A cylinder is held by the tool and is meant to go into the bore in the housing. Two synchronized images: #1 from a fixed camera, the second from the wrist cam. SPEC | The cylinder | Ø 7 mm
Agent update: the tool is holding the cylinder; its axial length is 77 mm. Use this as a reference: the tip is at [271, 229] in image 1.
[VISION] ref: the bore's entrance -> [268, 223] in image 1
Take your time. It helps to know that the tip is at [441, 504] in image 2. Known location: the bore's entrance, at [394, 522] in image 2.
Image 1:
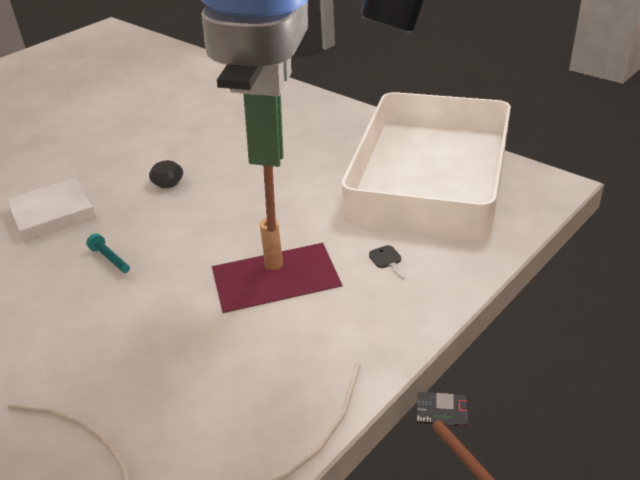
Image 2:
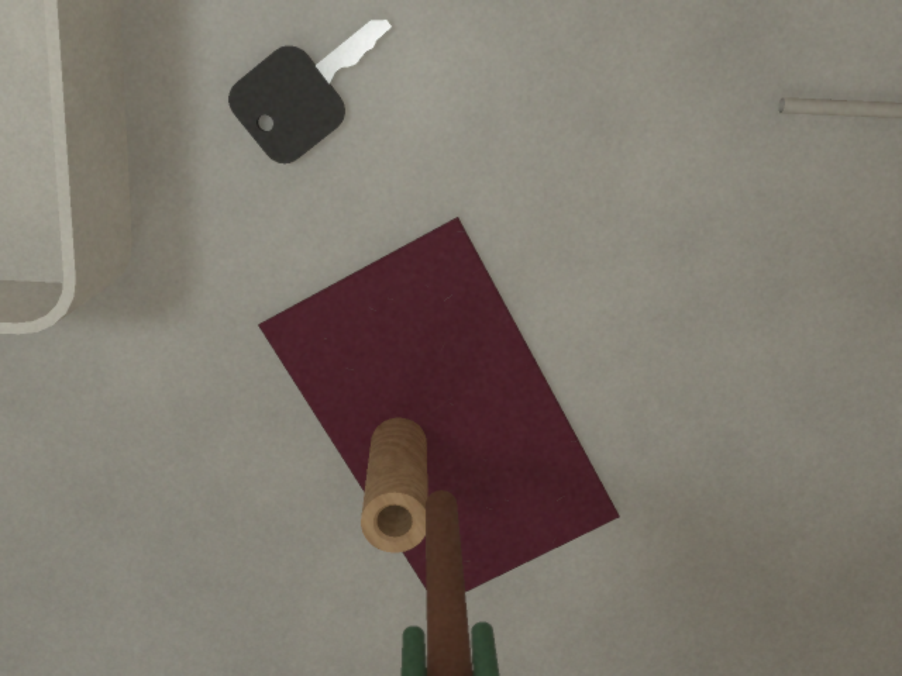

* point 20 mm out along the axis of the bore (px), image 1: [266, 202]
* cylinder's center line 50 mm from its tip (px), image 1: [268, 175]
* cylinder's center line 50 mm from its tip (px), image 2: [448, 636]
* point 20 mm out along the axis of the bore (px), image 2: [391, 572]
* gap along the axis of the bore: 2.0 mm
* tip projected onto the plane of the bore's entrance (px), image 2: [440, 499]
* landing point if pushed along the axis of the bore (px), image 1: [271, 231]
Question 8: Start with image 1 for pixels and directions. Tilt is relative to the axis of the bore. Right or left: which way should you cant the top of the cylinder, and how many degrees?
Left, 3 degrees
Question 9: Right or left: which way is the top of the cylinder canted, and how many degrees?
Right, 3 degrees
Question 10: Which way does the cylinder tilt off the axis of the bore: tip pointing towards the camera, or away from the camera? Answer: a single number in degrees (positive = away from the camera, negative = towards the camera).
1
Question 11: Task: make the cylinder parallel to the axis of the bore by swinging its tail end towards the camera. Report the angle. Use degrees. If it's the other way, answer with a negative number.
-1
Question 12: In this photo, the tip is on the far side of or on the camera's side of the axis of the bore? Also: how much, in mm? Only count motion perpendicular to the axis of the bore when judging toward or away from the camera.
camera's side, 11.7 mm
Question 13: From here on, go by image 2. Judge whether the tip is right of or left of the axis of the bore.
right
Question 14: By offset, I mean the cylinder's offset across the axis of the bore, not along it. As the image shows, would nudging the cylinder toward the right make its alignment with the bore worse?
Yes
